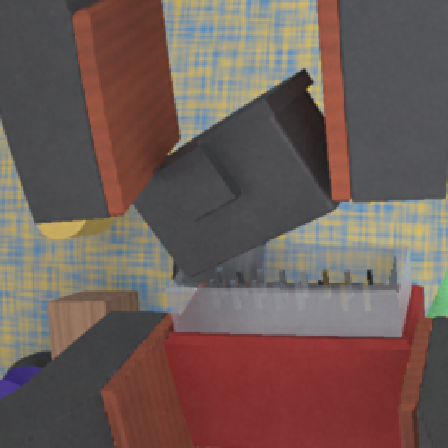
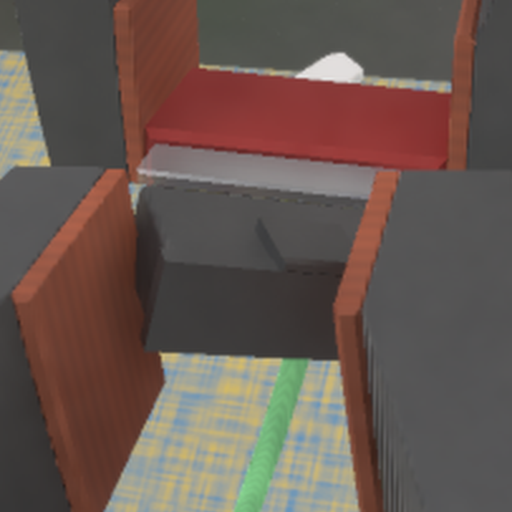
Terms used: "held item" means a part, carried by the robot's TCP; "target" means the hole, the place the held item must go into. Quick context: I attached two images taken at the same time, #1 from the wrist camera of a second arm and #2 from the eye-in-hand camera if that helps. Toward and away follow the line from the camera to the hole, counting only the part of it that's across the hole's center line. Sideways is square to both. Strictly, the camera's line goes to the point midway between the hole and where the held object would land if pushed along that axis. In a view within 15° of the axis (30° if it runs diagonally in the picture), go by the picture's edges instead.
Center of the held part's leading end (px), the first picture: (269, 230)
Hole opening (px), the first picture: (287, 265)
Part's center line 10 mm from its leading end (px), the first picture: (222, 163)
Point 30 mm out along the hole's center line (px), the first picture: (260, 37)
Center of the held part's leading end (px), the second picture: (263, 236)
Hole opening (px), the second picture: (277, 238)
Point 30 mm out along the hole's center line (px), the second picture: (202, 410)
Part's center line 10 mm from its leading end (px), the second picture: (294, 292)
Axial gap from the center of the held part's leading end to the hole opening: 7.3 mm
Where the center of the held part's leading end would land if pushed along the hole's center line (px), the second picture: (279, 202)
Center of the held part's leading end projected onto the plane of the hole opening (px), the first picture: (277, 282)
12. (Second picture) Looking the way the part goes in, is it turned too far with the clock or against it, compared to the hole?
With it
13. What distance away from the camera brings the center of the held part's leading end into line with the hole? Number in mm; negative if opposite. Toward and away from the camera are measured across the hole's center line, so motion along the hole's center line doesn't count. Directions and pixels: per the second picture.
4.0
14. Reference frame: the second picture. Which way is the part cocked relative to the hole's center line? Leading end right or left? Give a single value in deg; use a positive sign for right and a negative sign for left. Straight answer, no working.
-28
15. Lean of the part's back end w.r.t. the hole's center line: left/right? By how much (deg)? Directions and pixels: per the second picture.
28° right
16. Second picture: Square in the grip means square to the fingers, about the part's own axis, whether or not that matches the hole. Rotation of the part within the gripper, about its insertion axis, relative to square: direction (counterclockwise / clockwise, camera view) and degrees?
clockwise, 23°
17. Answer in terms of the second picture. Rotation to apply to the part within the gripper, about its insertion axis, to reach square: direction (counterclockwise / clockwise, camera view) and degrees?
counterclockwise, 23°
